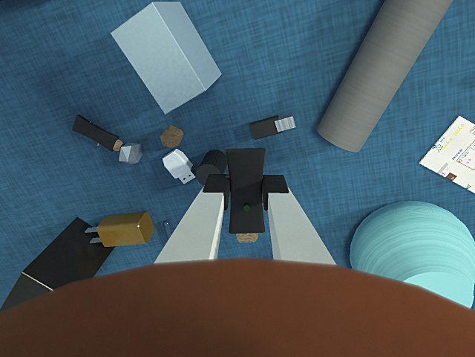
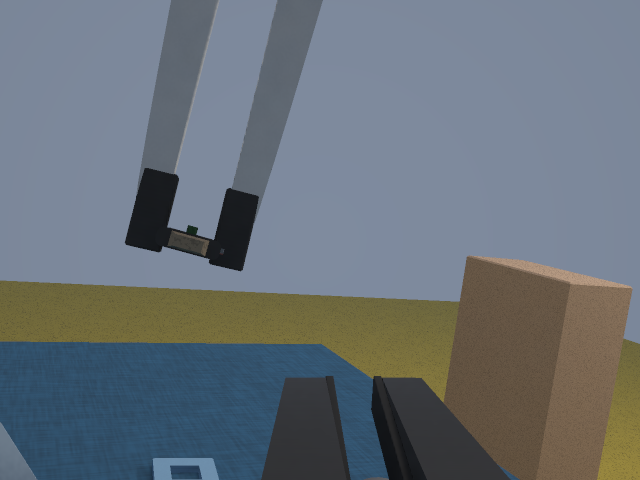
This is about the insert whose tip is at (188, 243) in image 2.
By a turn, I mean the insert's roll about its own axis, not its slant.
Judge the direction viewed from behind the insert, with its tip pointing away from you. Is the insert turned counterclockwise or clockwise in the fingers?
counterclockwise

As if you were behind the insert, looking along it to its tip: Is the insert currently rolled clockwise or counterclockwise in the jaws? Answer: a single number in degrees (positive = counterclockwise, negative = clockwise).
2
